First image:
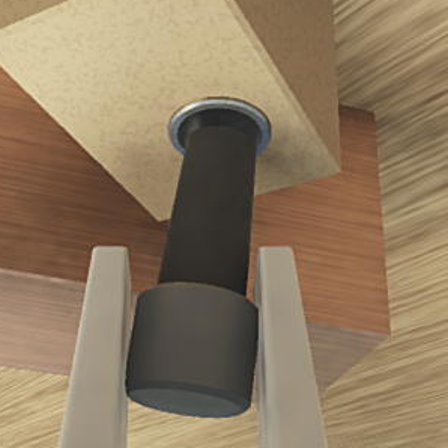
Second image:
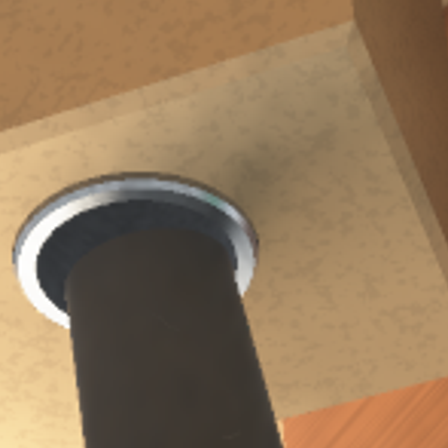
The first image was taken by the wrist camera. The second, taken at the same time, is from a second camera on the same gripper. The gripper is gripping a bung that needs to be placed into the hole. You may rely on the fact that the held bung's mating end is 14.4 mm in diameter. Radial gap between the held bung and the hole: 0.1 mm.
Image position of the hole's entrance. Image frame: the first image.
(219,136)

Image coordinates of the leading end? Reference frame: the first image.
(221,144)

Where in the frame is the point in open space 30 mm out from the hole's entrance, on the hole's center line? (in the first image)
(214,290)

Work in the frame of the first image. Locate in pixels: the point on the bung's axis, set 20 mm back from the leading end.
(206,251)

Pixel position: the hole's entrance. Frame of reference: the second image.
(136,268)

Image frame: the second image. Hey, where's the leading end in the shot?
(148,277)

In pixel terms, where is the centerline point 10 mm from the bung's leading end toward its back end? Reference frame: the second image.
(172,398)

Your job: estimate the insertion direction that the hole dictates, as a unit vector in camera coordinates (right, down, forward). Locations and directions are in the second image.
[-0.05, -0.88, 0.47]

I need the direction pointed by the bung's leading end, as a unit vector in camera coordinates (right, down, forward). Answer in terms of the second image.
[-0.18, -0.92, 0.36]

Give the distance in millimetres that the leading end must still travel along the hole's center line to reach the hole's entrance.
1.2 mm

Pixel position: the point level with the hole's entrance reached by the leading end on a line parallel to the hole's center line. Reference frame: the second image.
(147,264)

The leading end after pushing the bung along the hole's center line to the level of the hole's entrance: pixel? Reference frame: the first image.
(222,139)

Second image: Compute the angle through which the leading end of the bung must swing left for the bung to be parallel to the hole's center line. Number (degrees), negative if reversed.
-7

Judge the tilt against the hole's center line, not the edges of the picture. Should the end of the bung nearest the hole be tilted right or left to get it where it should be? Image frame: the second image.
right

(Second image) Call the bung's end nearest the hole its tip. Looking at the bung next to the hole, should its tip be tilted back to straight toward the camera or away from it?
Its tip should be tilted back away from the camera.

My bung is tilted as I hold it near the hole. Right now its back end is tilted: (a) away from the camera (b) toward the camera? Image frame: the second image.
a

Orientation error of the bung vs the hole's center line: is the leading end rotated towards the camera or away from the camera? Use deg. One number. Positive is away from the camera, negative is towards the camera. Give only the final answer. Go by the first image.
-8

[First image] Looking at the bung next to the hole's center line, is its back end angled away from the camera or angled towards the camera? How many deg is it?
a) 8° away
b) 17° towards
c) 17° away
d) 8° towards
a

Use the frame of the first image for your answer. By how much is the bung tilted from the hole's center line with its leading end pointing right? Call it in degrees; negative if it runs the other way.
6
